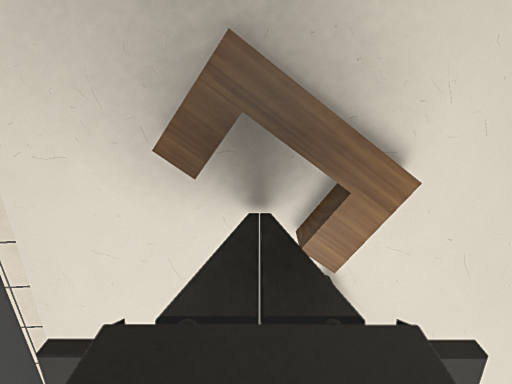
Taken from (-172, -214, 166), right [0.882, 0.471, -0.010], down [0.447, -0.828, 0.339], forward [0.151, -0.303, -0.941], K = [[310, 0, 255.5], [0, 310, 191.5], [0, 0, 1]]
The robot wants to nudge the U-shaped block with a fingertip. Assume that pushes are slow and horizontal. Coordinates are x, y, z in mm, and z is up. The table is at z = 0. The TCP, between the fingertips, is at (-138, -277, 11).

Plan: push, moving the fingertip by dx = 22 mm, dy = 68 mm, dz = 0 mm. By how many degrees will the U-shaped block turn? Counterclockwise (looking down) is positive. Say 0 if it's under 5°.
27
